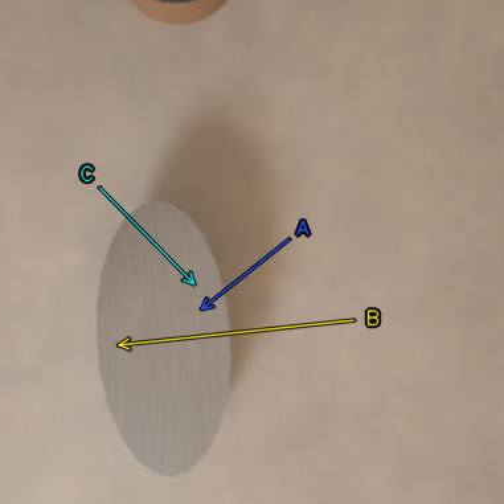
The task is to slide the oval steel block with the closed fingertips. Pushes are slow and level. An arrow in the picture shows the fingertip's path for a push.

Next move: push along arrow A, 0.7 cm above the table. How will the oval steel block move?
It slides along with almost no turn.
